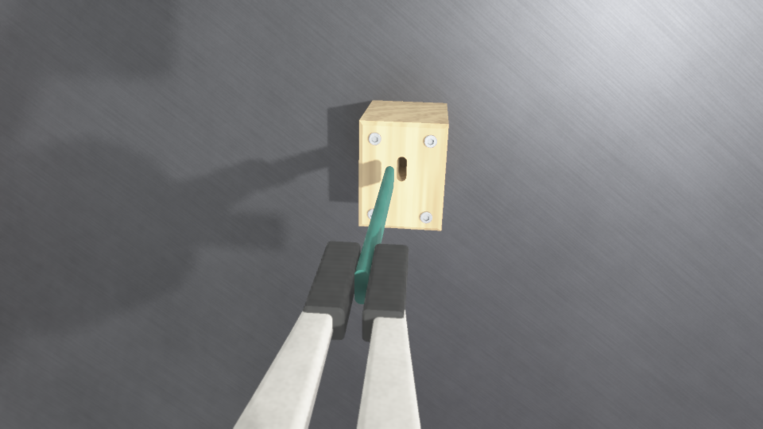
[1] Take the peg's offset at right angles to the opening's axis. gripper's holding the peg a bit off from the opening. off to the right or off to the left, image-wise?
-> to the left

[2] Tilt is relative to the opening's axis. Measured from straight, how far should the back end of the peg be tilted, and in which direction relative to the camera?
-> 2°, toward the camera

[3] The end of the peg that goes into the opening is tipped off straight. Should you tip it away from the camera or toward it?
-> away
